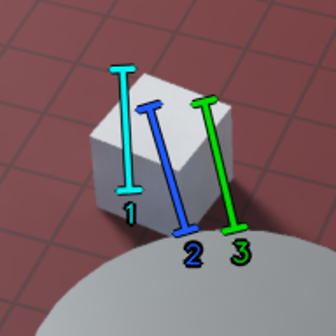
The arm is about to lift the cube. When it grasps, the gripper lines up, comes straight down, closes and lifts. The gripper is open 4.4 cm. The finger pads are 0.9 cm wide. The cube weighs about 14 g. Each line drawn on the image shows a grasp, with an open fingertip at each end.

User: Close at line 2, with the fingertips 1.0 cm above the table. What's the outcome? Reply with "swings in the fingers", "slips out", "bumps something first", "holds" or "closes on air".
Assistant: holds
